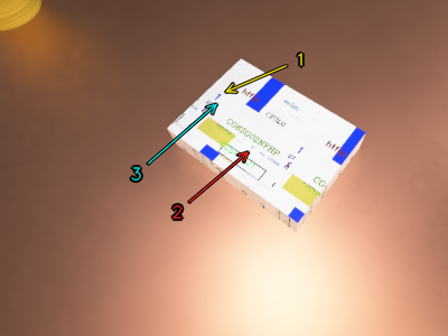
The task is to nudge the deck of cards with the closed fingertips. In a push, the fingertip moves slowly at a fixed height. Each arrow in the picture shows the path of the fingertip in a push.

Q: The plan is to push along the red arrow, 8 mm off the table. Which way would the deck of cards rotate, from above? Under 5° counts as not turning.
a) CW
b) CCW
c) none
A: c
